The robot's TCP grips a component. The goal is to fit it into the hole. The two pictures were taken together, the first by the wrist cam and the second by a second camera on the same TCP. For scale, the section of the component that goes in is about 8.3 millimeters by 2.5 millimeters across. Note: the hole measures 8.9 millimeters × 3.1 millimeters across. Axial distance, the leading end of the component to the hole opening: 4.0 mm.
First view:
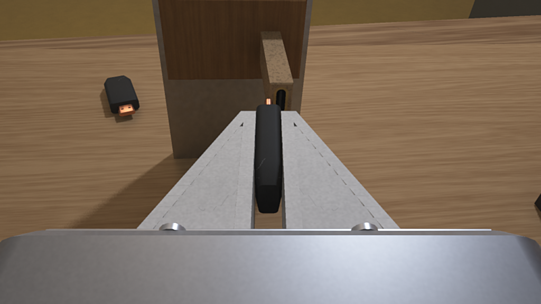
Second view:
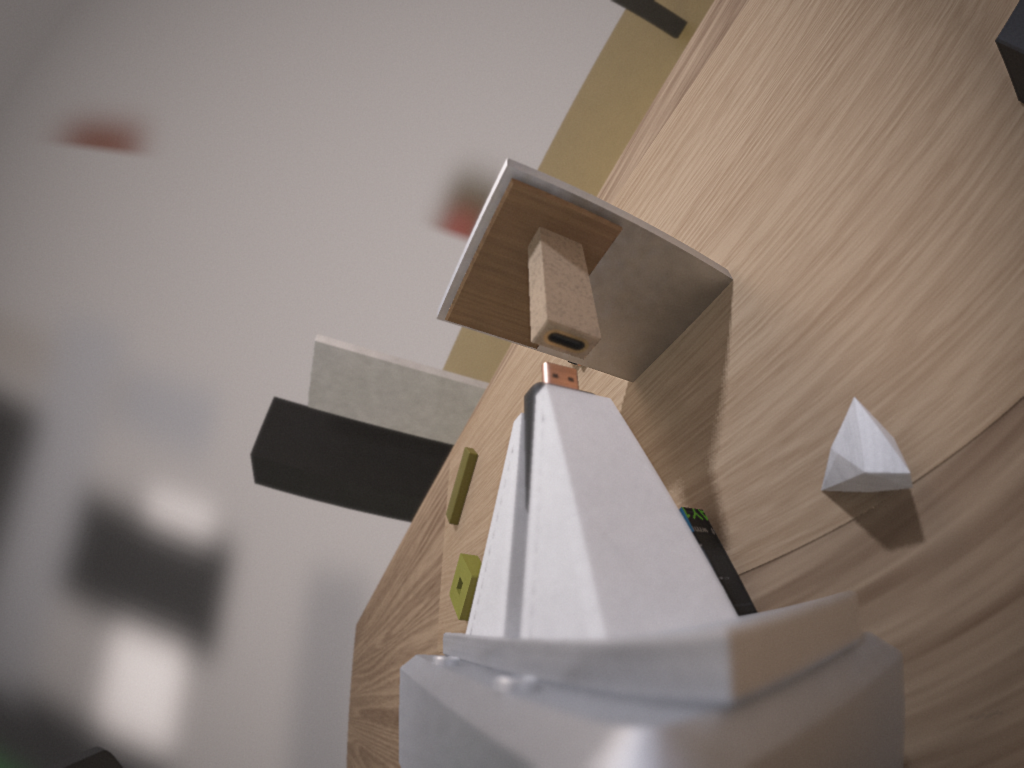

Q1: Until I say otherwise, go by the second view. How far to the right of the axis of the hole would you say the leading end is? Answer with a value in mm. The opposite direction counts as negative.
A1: -2.1
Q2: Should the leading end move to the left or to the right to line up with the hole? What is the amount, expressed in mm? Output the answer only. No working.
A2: Right, 2.1 mm
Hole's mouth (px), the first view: [280, 101]
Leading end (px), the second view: [559, 367]
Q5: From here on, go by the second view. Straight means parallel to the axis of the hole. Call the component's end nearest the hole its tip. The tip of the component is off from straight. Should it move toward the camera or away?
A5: away
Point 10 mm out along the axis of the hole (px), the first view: [284, 119]
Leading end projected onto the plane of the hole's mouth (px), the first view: [267, 102]
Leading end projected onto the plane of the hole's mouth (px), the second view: [558, 354]
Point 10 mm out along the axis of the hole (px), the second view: [570, 377]
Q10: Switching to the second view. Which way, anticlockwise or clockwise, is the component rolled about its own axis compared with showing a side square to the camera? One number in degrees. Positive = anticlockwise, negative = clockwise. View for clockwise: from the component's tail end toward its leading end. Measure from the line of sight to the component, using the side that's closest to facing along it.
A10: -29
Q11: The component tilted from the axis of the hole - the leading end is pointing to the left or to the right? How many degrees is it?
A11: 0°
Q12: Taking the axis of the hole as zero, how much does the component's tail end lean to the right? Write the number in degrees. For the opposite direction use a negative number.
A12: 0
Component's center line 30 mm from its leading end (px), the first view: [268, 179]
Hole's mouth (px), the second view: [566, 341]
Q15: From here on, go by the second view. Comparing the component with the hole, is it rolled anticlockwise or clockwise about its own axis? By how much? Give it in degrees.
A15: Anticlockwise, 3°
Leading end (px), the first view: [268, 109]
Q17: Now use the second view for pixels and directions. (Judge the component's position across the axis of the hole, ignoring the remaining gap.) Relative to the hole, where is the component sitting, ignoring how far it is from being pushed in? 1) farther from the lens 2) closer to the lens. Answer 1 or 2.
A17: 1
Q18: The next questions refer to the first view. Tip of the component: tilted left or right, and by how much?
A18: Right by 5°
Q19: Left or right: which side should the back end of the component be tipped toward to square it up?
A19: Right
